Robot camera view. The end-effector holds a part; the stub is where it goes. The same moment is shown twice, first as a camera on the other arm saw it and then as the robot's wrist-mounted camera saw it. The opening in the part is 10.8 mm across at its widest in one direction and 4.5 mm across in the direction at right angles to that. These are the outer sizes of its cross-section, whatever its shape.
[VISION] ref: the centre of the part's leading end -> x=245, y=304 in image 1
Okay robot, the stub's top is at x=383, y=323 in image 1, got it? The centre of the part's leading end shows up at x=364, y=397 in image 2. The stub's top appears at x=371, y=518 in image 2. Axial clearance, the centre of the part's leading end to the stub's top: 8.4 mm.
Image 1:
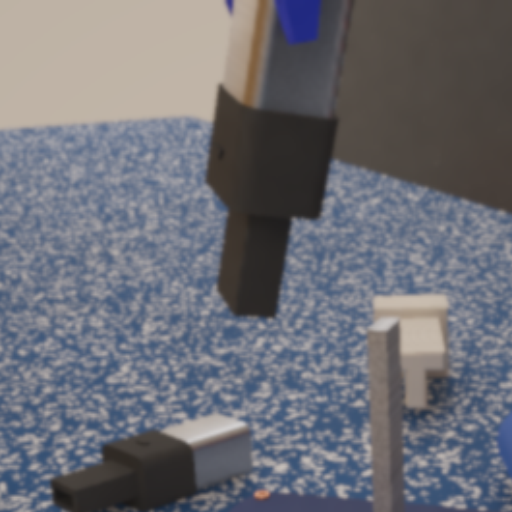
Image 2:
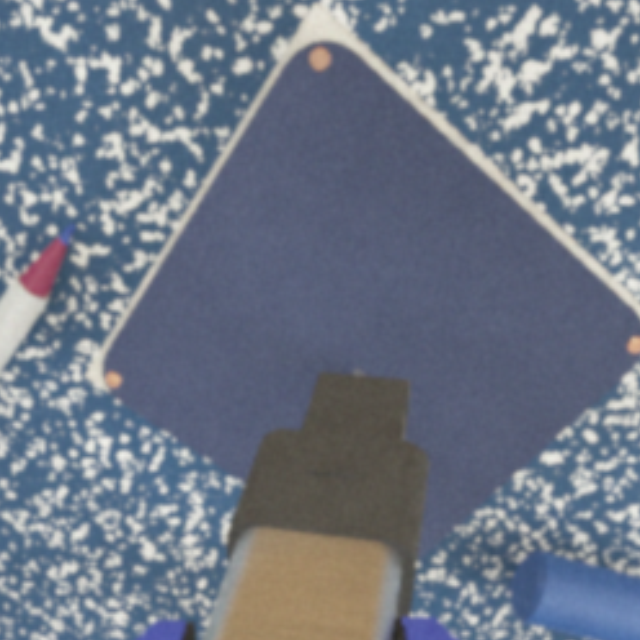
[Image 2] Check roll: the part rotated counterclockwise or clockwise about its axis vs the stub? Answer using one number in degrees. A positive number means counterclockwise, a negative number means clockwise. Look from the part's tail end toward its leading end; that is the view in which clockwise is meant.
38

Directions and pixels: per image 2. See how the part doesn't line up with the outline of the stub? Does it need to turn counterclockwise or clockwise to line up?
clockwise

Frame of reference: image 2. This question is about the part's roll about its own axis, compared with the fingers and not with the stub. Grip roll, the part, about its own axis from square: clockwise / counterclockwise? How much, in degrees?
Counterclockwise, 2°

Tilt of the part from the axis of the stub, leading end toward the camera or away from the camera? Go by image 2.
Toward

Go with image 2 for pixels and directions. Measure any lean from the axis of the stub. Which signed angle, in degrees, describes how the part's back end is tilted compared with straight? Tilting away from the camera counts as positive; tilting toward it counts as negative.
+10°

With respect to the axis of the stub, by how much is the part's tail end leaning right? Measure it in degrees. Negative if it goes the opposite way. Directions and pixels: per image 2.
-9

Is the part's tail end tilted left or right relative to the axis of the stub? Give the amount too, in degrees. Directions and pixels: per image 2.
Left, 9°

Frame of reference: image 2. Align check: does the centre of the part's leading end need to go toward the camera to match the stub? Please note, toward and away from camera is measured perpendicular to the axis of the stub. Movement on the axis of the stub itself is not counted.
No

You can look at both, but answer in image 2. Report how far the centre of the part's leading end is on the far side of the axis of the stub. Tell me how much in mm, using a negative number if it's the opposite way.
-31.1
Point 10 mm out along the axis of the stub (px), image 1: x=382, y=278
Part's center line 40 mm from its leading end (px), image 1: x=276, y=106
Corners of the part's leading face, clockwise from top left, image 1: x=215, y=290, x=256, y=293, x=276, y=319, x=233, y=316
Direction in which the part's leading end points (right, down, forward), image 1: [-0.19, 0.89, 0.42]
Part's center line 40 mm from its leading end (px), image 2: x=320, y=574
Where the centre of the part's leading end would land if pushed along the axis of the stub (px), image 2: x=363, y=376
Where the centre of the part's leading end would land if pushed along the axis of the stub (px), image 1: x=248, y=344

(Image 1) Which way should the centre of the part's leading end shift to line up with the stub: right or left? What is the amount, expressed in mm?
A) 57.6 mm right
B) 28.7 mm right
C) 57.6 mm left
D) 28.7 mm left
B

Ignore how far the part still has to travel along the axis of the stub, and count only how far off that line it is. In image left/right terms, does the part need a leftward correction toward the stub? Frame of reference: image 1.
No
